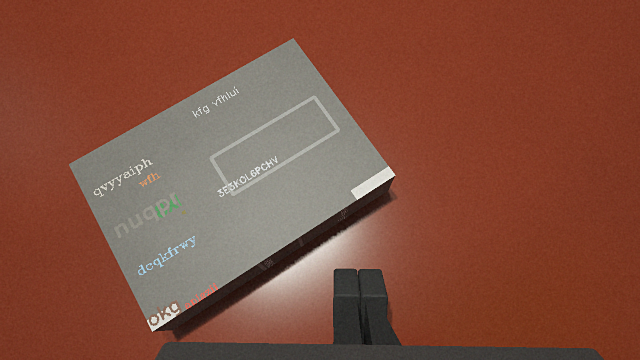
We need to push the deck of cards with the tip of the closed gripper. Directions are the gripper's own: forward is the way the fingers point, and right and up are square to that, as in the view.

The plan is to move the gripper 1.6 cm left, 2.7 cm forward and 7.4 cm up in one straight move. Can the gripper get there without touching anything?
No.

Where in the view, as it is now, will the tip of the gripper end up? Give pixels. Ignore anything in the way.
(314, 76)
